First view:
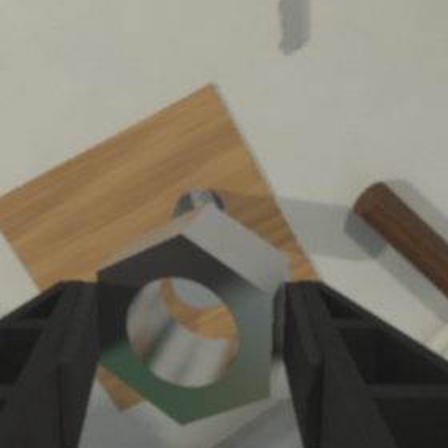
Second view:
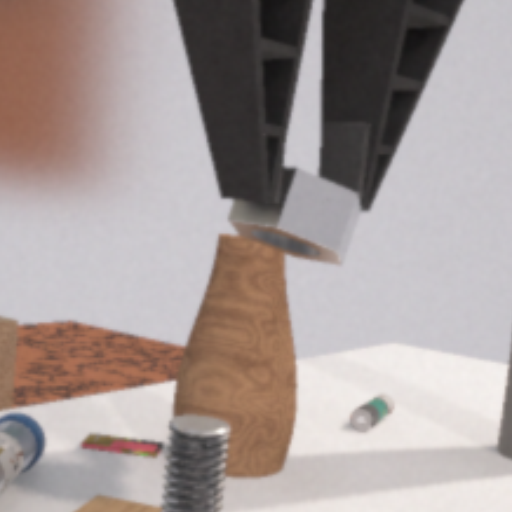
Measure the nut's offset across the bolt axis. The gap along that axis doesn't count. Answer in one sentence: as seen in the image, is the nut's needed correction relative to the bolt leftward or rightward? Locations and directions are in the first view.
Its needed correction is leftward.
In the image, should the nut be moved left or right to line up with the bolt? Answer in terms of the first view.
Left
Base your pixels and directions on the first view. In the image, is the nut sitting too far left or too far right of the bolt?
Right
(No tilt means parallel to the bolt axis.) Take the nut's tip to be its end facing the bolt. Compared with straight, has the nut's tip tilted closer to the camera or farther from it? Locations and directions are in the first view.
Farther from the camera.
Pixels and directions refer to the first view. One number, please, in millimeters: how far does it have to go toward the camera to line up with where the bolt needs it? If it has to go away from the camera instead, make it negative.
-27.3 mm
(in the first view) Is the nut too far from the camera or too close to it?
Too close to the camera, by 27.3 mm.
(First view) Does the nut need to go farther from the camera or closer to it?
Farther from the camera, by 27.3 mm.
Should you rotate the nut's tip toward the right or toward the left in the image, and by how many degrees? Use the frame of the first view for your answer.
Toward the left, 18°
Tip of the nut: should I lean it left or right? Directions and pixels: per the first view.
Left.
